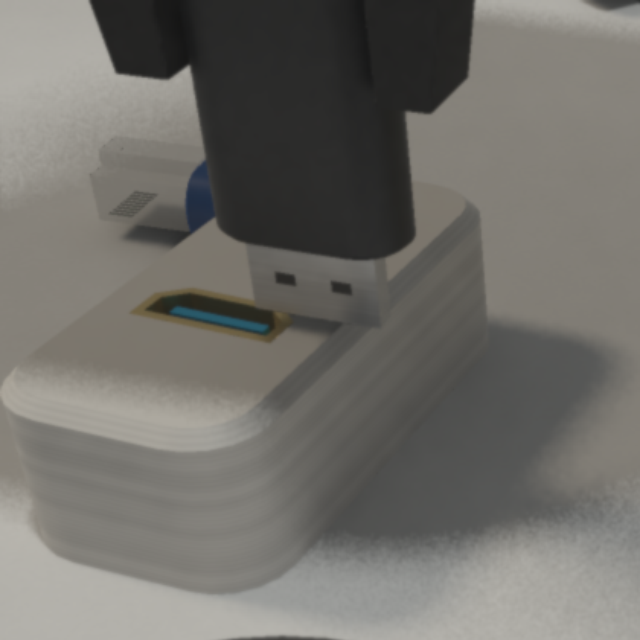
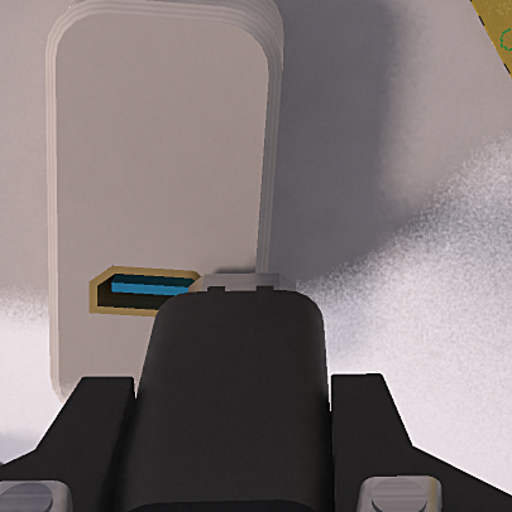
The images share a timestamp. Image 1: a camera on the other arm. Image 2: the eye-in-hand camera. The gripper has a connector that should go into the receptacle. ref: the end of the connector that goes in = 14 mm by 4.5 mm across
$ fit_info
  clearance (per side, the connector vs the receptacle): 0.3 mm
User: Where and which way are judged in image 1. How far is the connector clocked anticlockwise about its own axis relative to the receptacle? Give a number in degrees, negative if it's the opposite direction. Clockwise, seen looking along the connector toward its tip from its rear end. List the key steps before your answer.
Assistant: Across its tip, its midline runs from (265, 299) to (389, 320)
Matched to the receptacle, that would run from (268, 297) to (387, 322)
So it's rolled about 5° anticlockwise
=> 5

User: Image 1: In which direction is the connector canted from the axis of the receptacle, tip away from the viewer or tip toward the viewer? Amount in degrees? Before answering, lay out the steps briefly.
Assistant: If it were straight, the connector would be seen about 61° from end-on
It's seen about 61° from end-on
Its rear end leans 61 - 61 = 0°
=> 0°

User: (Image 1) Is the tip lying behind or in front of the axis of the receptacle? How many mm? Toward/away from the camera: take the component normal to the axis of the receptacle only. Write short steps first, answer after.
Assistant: Image 1: tip at (327, 310), receptacle at (218, 312)
Image 2: tip at (242, 287), receptacle at (153, 292)
Let g be the gap along the axis, d the offset away from image 1's camera, and s the offset to the right in image 1
s ≈ 11.1 mm
In image 1 it looks -1.1 mm out along the axis: 0.88 g + 0.47 d - 0.02 s = -1.1
In image 2 it looks -3.4 mm out along the axis: 0.51 g - 0.59 d - 0.63 s = -3.4
Solving: g = 1.5 mm, d = -4.8 mm
=> 4.8 mm in front
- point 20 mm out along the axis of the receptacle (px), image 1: (184, 133)
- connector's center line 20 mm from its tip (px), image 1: (304, 129)
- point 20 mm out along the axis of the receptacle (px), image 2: (128, 380)
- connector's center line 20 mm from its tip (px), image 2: (235, 376)
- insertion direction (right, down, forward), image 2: [-0.02, -0.35, 0.94]
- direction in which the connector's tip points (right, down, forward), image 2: [-0.03, -0.35, 0.94]
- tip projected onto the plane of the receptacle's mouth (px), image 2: (243, 282)
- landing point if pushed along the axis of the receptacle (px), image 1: (329, 322)
